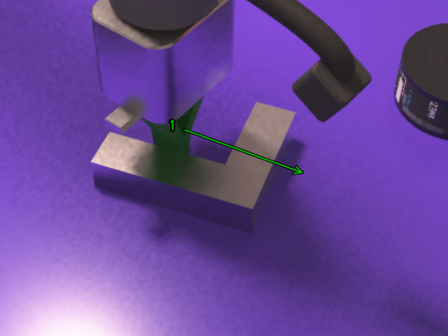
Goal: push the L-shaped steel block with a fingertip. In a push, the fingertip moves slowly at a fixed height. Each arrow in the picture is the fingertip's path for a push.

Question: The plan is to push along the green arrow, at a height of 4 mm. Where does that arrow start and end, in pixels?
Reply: From (184, 129) to (301, 172)

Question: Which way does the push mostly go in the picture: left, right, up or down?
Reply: right

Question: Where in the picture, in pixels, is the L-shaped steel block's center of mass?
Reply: (209, 170)

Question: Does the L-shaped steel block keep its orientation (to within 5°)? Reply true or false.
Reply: false
